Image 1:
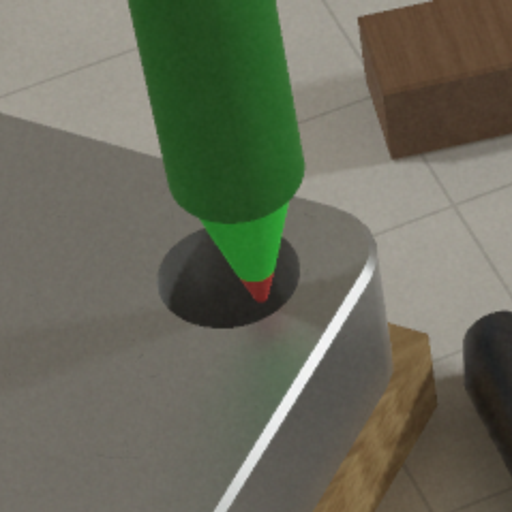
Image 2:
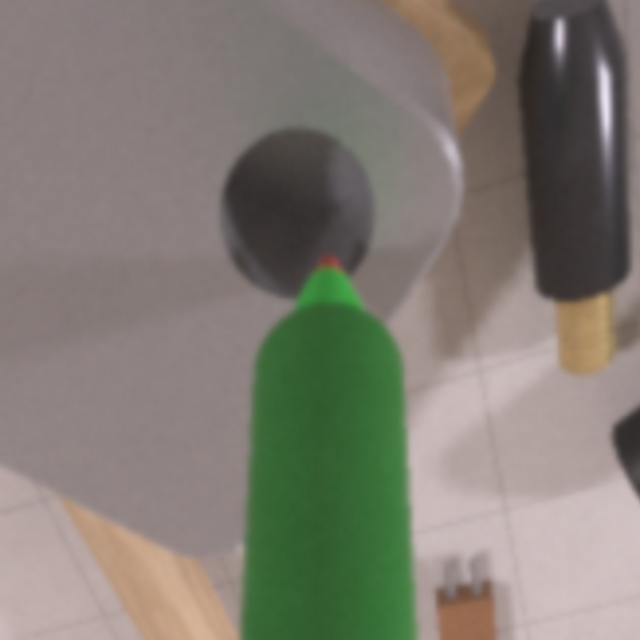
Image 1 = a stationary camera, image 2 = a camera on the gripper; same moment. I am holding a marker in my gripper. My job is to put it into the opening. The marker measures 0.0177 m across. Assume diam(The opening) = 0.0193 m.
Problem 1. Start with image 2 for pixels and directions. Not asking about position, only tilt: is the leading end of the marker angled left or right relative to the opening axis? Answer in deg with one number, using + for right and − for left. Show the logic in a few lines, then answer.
Leading end at x=328, y=262
50 mm back along its center line: x=328, y=518
If it were straight, that would be at x=334, y=504
The difference has a component of 6.2 px left
At about 9.43 px/mm, that's 6.2 / 9.43 = 0.7 mm
Its back end leans asin(0.7 / 50) = 1° that way, so its leading end points right
Final answer: 1

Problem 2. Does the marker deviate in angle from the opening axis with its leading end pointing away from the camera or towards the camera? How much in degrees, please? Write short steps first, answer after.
If it were straight, the marker would be seen about 26° from end-on
It's seen about 27° from end-on
Its back end leans 27 - 26 = 1° away from the camera, so its leading end points towards the camera
Final answer: Towards, 1 degree

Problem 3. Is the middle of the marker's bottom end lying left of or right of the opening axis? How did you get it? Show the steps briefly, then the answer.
Leading end at x=328, y=262, opening at x=297, y=218
Gap along the axis ≈ 0.2 mm
Pushed straight in, it lands at x=328, y=261
Its miss has a component of 30.4 px right
Scale that way ≈ 8.0 px/mm
Offset = 30.4 / 8.0 = 3.8 mm
Final answer: Right

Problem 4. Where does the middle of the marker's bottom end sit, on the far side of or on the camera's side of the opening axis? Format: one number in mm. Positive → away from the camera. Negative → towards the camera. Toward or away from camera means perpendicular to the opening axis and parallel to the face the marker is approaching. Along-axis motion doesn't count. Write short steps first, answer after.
Image 2: leading end at x=328, y=262, opening at x=297, y=218
Image 1: leading end at x=261, y=297, opening at x=228, y=275
Let g be the gap along the axis, d the offset away from image 2's camera, and s the offset to the right in image 2
s ≈ 3.8 mm
In image 2 it looks 4.6 mm out along the axis: 0.41 g + 0.91 d - 0.02 s = 4.6
In image 1 it looks -3.6 mm out along the axis: 0.69 g - 0.73 d - 0.01 s = -3.6
Solving: g = 0.2 mm, d = 5.1 mm
Final answer: 5.1
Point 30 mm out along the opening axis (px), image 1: x=199, y=117
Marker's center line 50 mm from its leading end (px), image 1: x=209, y=35
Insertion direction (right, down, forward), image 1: [0.04, 0.62, 0.79]
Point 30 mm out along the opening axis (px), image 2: x=297, y=351
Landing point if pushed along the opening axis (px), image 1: x=261, y=298
